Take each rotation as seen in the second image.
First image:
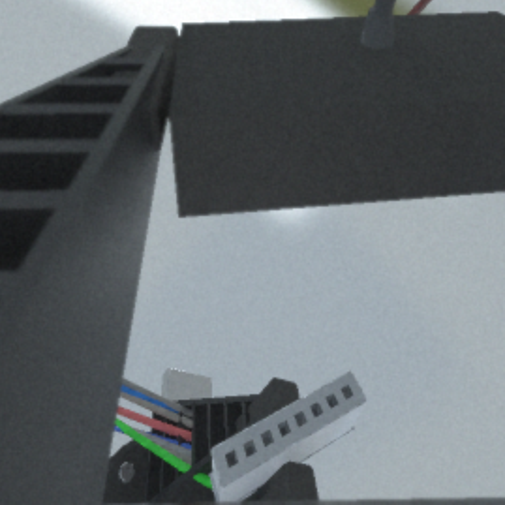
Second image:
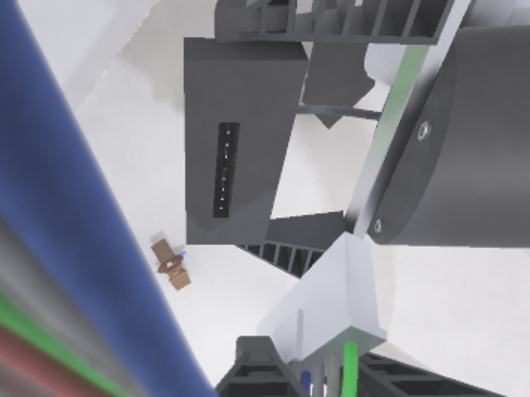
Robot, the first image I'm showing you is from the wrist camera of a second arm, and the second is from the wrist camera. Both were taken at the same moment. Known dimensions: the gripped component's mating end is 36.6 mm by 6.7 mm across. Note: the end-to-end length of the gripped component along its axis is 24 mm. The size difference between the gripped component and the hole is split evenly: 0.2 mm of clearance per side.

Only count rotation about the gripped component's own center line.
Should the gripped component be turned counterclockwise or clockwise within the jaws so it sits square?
Counterclockwise

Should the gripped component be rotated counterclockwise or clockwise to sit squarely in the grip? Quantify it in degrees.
18.1° counterclockwise
